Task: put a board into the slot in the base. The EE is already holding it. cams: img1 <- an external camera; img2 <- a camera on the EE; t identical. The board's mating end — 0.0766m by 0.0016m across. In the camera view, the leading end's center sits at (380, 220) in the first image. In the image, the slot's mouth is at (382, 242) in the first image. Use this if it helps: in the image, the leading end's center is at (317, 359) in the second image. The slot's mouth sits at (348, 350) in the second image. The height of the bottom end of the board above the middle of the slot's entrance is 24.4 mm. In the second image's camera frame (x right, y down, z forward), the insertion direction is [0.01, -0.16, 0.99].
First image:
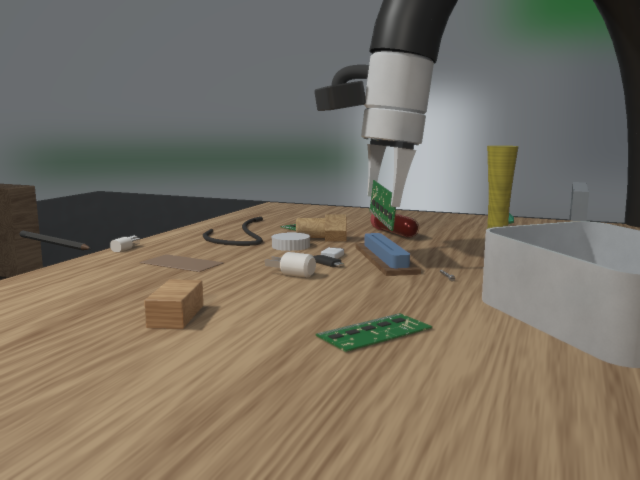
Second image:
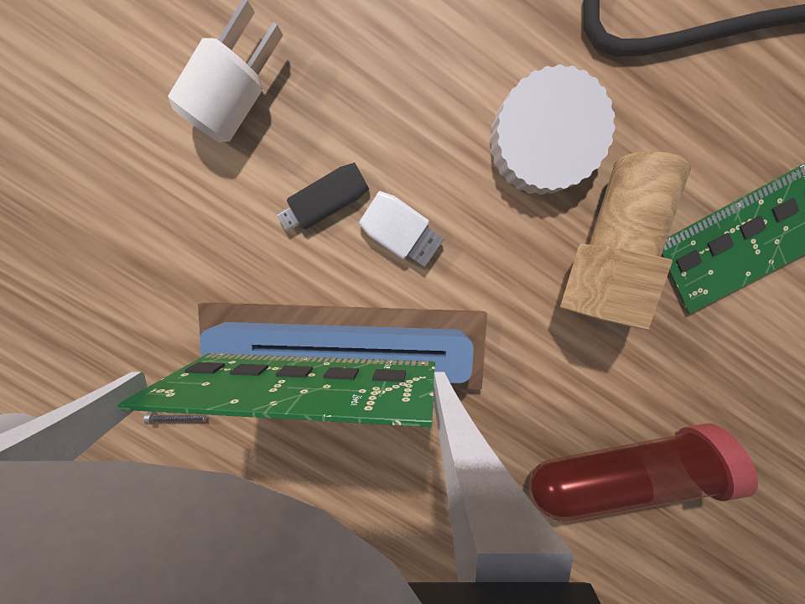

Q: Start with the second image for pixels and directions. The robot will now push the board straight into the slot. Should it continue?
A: Not yet. Swing the board's tail end 6° right and 4° toward the top of the picture, pivoting on its leading end. Move the board 6 mm right and 4 mm toward the bottom of the picture. Then guide it straight in.
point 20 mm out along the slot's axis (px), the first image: (382, 223)
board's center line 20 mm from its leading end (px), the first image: (382, 201)
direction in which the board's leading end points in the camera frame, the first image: [-0.10, 0.95, 0.28]
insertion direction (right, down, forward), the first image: [0.00, 0.98, 0.21]
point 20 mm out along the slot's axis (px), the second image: (339, 367)
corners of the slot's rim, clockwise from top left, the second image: (253, 344), (444, 350), (443, 356), (254, 350)
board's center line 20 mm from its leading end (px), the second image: (292, 387)
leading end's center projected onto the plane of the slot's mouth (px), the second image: (333, 340)
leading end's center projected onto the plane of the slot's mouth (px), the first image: (380, 243)

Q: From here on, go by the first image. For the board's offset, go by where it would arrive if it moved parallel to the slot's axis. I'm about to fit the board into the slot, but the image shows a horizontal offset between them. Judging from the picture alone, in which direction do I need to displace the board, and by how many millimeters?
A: Right, 2 mm.

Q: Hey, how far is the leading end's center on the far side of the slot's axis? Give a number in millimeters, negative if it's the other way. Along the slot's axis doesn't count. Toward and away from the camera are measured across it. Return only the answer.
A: -7
